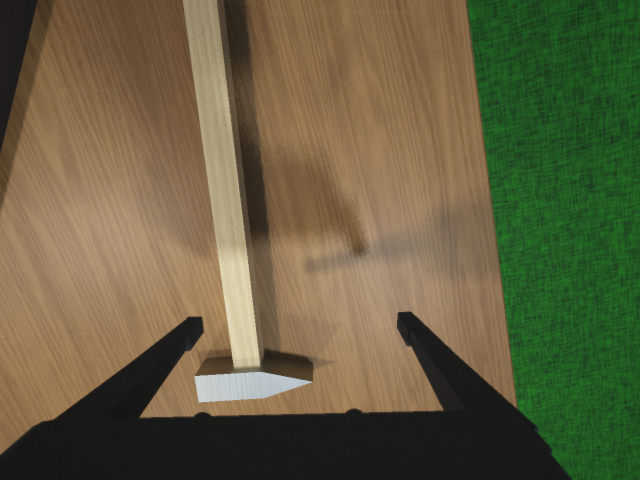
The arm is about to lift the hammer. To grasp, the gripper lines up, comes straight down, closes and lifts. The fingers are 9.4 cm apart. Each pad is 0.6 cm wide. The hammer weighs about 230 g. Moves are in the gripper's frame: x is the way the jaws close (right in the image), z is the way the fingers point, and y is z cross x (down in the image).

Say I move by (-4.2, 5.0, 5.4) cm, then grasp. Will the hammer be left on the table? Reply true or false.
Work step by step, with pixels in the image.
Open fingertips: (179, 354) and (315, 351)
Their height above the table: 0.9 cm
Way in: clear.
The fingers overlap it by 0.6 cm from their tips.
Width at the pads: 1.7 cm
Once gripped, the pads press on it head-on.
Weight: about 230 g
Center of mass: (244, 350), 0.4 cm horizontally from the middle of where it's gripped
The pads can hold that.
Answer: false

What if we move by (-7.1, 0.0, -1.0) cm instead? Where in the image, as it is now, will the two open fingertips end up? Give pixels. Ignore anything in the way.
(38, 338) and (246, 334)

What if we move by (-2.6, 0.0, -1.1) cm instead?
(136, 337) and (345, 333)

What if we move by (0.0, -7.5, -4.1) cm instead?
(128, 159) and (439, 152)

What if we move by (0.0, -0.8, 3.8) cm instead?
(225, 282) and (381, 279)
